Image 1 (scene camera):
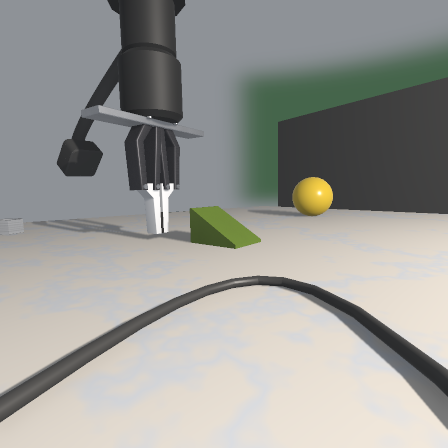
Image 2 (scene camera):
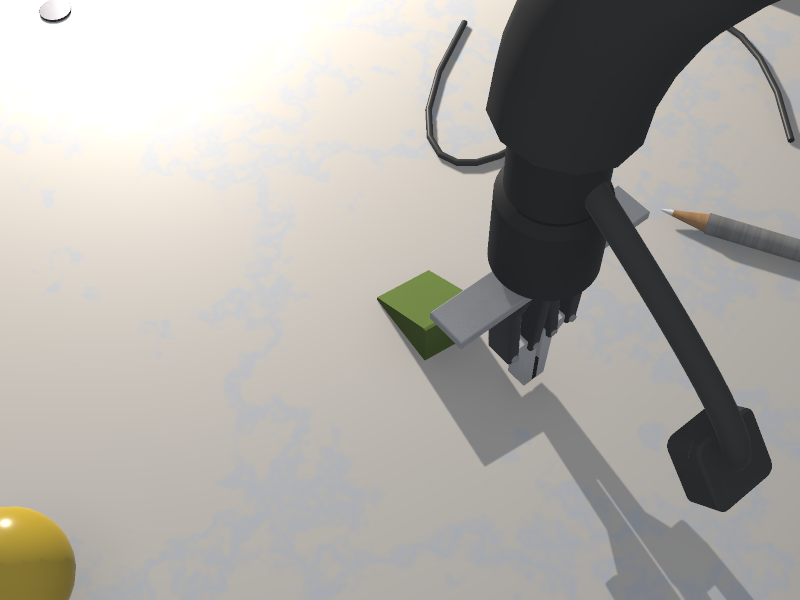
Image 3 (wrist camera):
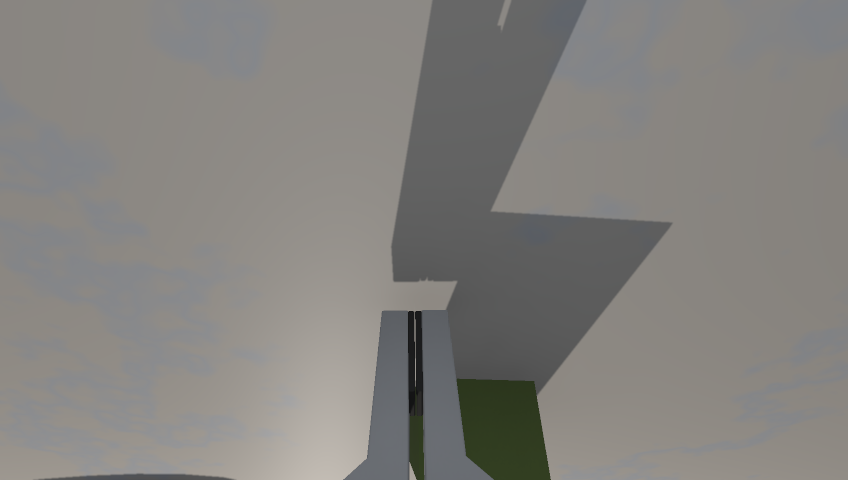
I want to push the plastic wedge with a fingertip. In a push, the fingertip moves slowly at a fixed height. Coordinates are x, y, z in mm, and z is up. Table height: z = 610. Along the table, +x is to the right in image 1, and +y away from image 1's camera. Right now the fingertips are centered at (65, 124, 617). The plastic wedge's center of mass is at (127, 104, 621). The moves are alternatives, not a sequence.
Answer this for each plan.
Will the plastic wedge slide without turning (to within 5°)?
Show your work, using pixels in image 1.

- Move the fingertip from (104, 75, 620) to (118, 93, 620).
Center of mass: (219, 229)
Path: (191, 236) to (208, 233)
Looking along the push, its line passes 1 mm left of the center of mass.
That leaves almost no lever to turn it.
Answer: Yes

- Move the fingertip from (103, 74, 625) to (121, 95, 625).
Center of mass: (219, 229)
Path: (189, 230) to (211, 227)
The line of the push goes through the center of mass.
That leaves almost no lever to turn it.
Answer: Yes

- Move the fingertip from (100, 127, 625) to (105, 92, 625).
Center of mass: (219, 229)
Path: (192, 223) to (194, 227)
Looking along the push, its line passes 24 mm right of the center of mass.
Pushing on the right turns it counterclockwise.
Answer: No

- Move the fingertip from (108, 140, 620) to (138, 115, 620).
Center of mass: (219, 229)
Path: (201, 226) to (230, 228)
Looking along the push, its line passes 15 mm left of the center of mass.
Pushing on the left turns it clockwise.
Answer: No

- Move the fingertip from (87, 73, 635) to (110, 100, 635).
Center of mass: (219, 229)
Path: (170, 219) to (199, 216)
Looking along the push, its line passes 12 mm left of the center of mass.
Pushing on the left turns it clockwise.
Answer: No
